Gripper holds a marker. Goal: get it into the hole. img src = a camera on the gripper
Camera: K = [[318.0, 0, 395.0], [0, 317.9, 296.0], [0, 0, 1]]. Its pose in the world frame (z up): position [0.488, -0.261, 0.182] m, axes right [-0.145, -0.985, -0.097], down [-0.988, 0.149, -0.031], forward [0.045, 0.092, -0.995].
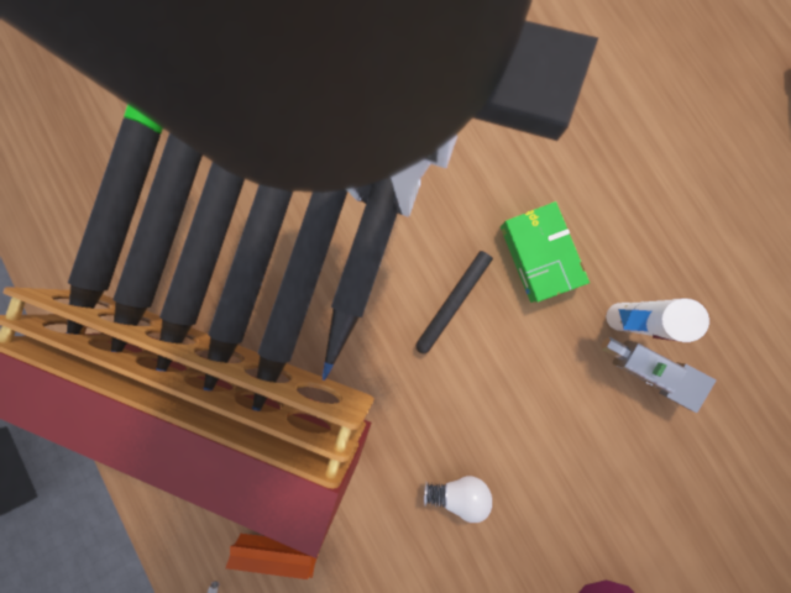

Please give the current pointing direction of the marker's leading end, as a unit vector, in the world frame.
[-0.89, 0.46, 0.00]

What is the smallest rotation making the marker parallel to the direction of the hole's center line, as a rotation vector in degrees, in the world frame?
[0, 0, 0]

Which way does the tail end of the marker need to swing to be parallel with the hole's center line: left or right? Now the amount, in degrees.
0.0 degrees

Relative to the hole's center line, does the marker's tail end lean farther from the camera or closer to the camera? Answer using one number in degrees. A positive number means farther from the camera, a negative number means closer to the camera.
0.0

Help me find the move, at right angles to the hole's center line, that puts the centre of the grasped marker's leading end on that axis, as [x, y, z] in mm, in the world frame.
[0.0, 0.0, 0.0]

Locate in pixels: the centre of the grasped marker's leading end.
x=323, y=379

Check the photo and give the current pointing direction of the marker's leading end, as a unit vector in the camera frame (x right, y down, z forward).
[-0.32, 0.95, 0.00]

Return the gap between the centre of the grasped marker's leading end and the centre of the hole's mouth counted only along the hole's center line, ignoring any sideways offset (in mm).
6.8 mm

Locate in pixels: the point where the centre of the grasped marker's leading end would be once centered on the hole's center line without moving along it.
x=323, y=379

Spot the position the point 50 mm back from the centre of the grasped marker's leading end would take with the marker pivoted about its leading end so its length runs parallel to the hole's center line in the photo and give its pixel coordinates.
x=355, y=286

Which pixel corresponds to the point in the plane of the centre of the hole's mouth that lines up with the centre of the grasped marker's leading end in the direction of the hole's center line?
x=319, y=392
